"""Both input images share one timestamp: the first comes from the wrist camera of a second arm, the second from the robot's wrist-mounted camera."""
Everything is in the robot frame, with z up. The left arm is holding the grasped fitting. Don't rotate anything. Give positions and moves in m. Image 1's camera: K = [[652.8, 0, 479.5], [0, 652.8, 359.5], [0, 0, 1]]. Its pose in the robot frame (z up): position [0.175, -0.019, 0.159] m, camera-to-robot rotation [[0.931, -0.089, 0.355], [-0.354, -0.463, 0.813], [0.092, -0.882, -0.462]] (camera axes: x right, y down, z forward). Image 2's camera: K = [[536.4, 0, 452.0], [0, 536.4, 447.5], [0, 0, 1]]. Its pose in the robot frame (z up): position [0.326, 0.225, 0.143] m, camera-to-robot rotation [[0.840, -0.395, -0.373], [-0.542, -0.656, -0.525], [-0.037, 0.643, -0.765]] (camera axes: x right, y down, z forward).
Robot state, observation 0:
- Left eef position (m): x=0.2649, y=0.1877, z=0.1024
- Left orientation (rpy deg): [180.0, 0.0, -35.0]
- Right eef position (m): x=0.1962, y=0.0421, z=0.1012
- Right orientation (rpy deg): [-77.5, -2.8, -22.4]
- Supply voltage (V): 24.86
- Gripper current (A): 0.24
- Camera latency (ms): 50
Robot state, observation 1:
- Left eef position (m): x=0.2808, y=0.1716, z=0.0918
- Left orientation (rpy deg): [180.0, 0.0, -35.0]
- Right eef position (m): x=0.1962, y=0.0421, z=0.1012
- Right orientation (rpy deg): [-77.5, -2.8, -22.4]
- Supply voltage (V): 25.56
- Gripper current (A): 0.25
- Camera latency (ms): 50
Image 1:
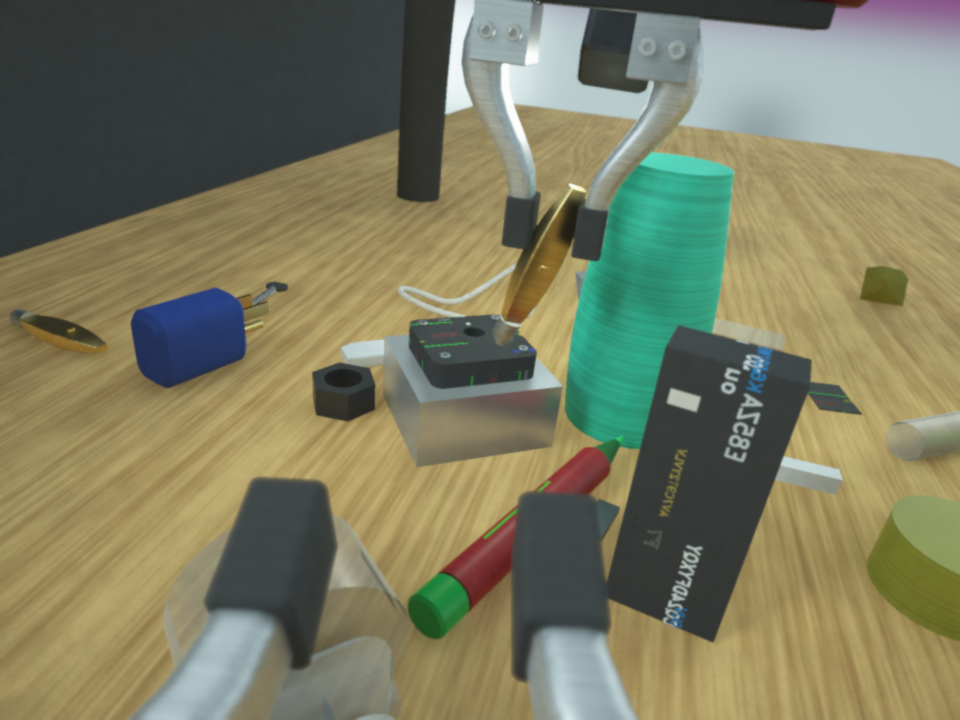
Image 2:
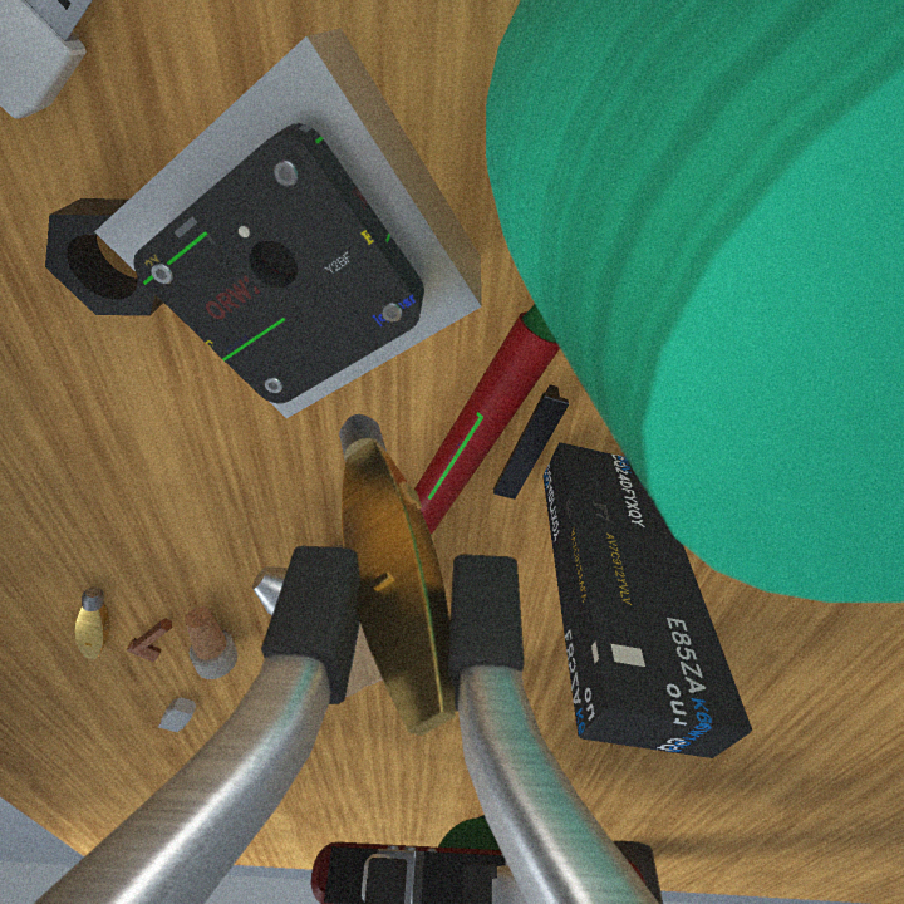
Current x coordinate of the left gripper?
0.2808 m
